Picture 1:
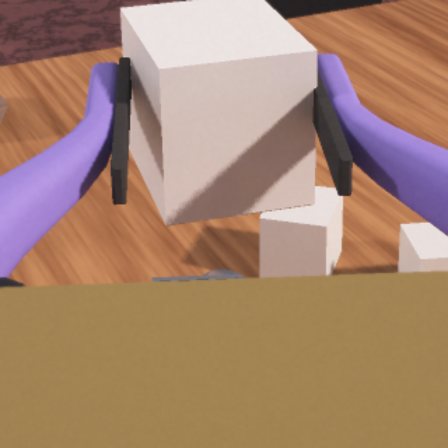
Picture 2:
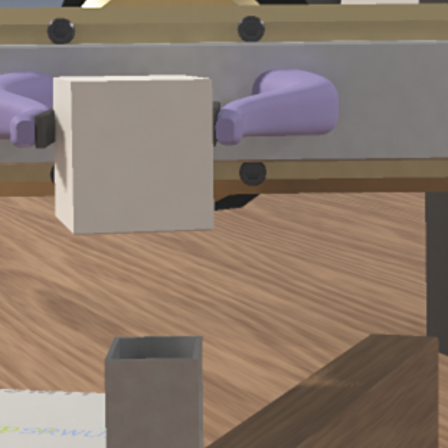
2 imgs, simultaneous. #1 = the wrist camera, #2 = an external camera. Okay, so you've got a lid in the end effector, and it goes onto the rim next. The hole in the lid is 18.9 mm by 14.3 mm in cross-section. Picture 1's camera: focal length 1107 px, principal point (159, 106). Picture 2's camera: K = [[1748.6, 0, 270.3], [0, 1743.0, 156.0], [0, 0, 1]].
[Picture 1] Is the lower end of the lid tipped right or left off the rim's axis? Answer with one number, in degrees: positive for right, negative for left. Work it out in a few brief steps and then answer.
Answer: Lower end at (215, 175)
20 mm back along its center line: (212, 30)
If it were straight, that would be at (212, 29)
The difference has a component of 0.1 px right
At about 8.09 px/mm, that's 0.1 / 8.09 = 0.0 mm
Its back end leans asin(0.0 / 20) = 0° that way
Final answer: 0

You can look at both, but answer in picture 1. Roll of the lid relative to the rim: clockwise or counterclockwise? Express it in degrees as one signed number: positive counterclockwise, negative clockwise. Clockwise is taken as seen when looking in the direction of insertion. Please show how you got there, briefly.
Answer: Across its lower end, its midline runs from (145, 185) to (284, 165)
Matched to the rim, that would run from (144, 178) to (287, 172)
So it's rolled about 12° counterclockwise
Final answer: 12

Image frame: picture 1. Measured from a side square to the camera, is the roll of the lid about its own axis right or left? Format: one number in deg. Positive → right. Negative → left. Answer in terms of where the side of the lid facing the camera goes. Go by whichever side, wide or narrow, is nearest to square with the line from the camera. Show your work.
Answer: Across its lower end, its midline runs from (145, 185) to (284, 165)
Square to the camera, that would run from (144, 176) to (287, 174)
So it's rolled about 15° right
Final answer: 15

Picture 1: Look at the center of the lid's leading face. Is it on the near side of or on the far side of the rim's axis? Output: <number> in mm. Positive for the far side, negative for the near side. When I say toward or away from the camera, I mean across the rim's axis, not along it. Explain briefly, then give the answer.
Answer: Picture 1: lower end at (215, 175), rim at (199, 309)
Picture 2: lower end at (131, 224), rim at (154, 347)
Let g be the gap along the axis, d the offset away from picture 1's camera, and s the offset to the right in picture 1
s ≈ 2.6 mm
In picture 1 it looks 17.2 mm out along the axis: 0.84 g + 0.54 d - 0.01 s = 17.2
In picture 2 it looks 17.2 mm out along the axis: 0.98 g - 0.19 d + 0.02 s = 17.2
Solving: g = 18.2 mm, d = 3.6 mm
Final answer: 3.6

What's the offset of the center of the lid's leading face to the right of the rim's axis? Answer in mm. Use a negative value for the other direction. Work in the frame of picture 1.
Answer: 2.6

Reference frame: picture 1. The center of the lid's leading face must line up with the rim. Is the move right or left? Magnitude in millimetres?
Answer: Left, 2.6 mm

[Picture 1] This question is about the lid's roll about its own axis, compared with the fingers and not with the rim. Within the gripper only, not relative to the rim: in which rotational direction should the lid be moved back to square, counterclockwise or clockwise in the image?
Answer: Clockwise
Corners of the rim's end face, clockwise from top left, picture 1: (151, 277), (242, 274), (253, 344), (151, 348)
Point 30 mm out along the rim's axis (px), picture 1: (193, 102)
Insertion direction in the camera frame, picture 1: [0.04, 0.93, 0.38]
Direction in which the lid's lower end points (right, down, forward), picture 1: [0.04, 0.92, 0.39]
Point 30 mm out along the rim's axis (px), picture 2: (151, 137)
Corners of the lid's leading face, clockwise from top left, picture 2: (55, 218), (183, 213), (213, 230), (73, 235)
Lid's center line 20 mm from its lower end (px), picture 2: (129, 80)
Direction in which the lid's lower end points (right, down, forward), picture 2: [0.01, 1.00, 0.07]
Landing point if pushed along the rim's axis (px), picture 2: (134, 352)
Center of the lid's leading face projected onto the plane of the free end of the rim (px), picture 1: (218, 295)
